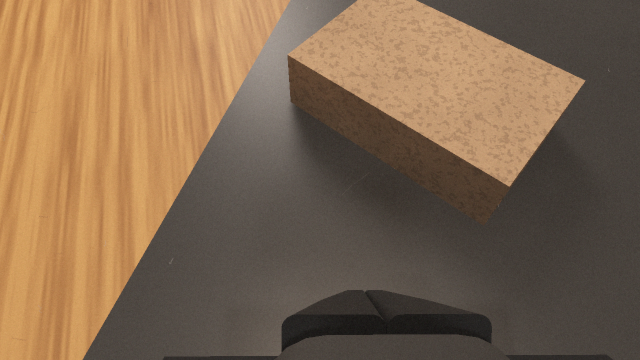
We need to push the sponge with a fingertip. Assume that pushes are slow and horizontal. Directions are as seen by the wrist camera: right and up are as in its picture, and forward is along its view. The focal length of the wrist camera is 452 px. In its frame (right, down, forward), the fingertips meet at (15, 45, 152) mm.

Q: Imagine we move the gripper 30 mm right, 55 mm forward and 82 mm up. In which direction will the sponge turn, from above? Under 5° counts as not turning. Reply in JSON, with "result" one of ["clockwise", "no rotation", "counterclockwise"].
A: {"result": "no rotation"}
